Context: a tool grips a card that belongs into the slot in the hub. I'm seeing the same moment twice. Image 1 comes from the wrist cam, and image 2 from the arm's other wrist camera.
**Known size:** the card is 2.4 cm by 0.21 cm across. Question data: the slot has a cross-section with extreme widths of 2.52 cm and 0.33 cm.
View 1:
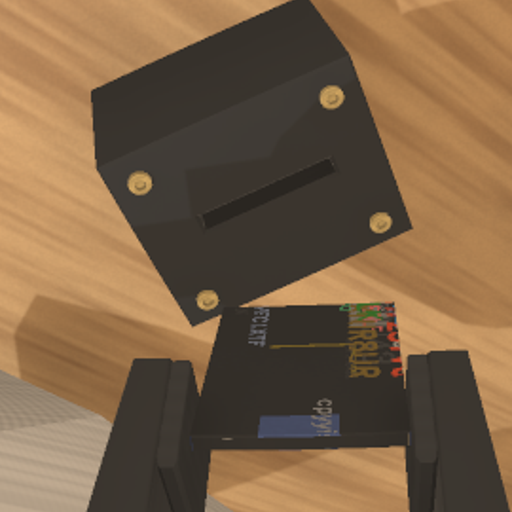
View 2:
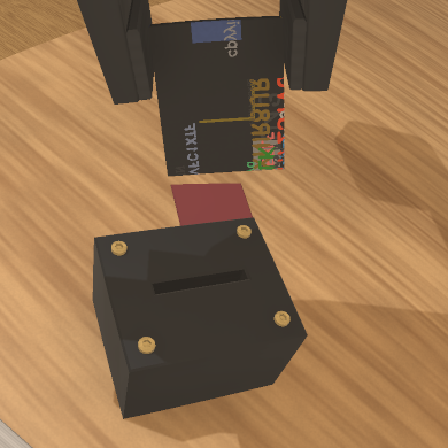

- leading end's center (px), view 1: [308, 311]
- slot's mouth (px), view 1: [268, 195]
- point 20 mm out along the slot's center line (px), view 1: [294, 262]
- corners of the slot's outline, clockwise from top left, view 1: [199, 218], [330, 159], [336, 173], [206, 231]
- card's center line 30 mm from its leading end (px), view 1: [300, 432]
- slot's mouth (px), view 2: [201, 280]
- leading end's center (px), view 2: [225, 170]
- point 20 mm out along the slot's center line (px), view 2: [217, 229]
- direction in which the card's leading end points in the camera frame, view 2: [0.05, 0.72, 0.69]
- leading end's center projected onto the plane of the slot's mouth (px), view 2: [196, 269]
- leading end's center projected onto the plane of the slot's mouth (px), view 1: [258, 182]
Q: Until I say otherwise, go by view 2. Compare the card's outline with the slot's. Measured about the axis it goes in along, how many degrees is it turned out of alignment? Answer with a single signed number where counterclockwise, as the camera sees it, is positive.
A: -18 degrees
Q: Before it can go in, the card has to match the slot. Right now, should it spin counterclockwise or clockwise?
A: counterclockwise
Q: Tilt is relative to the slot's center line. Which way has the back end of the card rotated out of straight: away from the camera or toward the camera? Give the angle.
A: Away from the camera, 11°
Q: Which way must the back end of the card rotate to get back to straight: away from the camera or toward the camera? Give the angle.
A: Toward the camera, 11°
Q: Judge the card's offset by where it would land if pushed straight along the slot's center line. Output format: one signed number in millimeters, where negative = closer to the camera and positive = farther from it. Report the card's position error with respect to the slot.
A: 3
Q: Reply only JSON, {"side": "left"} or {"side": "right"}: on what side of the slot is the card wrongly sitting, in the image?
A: {"side": "left"}
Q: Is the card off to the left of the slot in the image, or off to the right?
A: It's off to the left.
